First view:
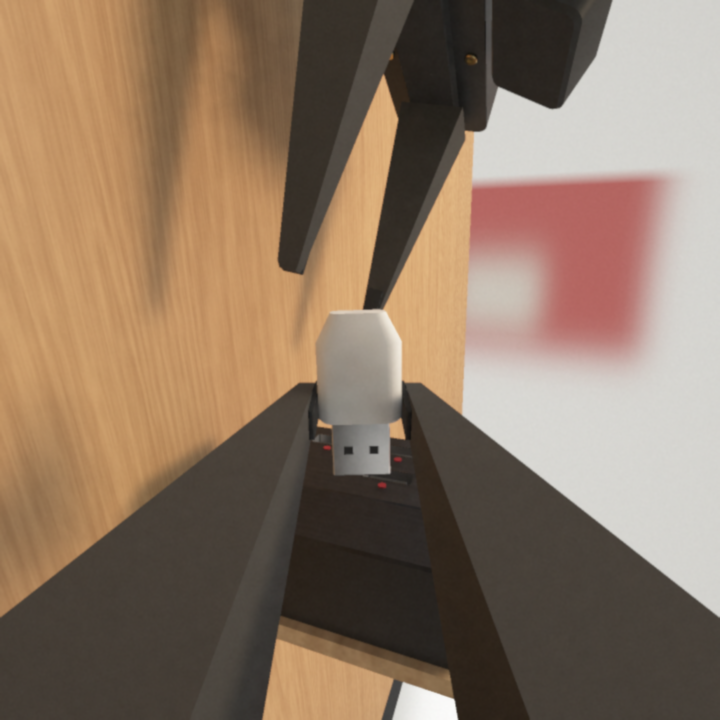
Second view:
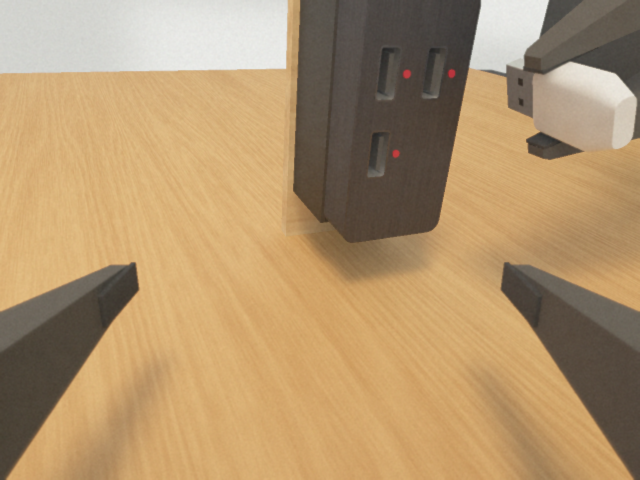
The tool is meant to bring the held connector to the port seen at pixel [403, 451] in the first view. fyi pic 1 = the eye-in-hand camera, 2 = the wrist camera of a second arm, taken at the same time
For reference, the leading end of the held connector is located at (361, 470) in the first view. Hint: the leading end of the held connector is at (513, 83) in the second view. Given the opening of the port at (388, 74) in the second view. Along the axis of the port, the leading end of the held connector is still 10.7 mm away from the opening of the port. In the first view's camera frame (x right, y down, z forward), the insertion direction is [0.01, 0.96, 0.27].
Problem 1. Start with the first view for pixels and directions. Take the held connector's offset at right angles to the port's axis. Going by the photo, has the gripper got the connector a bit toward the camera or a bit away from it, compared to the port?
A bit toward the camera, 29.6 mm.

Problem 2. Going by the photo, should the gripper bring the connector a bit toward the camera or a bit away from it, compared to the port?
A bit away from the camera, 29.6 mm.

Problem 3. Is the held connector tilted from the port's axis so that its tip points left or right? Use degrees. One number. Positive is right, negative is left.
1

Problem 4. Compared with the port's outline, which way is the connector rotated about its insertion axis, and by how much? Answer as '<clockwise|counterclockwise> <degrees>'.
counterclockwise 21

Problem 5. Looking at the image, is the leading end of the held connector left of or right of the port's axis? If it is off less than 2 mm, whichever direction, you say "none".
Left

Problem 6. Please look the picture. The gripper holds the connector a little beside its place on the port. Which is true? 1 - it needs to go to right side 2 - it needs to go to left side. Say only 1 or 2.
1

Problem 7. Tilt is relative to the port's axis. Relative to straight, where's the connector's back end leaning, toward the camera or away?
It's leaning away from the camera.

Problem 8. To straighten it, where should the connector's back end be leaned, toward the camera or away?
It should be leaned toward the camera.

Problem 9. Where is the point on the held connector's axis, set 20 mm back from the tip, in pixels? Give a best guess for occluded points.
(359, 381)

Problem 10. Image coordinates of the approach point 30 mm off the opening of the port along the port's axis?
(404, 349)

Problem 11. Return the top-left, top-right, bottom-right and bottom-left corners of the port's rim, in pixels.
(384, 444), (427, 451), (423, 459), (378, 452)

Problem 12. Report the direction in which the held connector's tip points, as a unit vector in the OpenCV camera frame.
[0.03, 0.97, 0.23]

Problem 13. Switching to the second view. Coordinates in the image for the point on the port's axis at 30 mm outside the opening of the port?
(459, 101)

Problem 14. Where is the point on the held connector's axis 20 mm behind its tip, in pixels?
(571, 104)

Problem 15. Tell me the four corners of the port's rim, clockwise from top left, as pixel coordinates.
(382, 47), (400, 47), (393, 99), (376, 99)

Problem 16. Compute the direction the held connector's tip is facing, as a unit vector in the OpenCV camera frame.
[-0.34, -0.49, 0.80]

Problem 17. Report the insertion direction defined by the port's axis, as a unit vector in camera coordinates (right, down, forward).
[-0.37, -0.46, 0.80]

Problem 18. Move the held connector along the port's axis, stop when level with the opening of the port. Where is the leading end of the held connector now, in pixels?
(486, 75)

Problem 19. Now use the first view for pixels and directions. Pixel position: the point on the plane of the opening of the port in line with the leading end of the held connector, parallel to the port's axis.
(362, 513)

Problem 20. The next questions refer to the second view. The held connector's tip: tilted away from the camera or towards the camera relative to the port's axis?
Away

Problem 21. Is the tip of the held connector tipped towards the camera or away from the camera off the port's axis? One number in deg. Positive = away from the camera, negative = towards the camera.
2
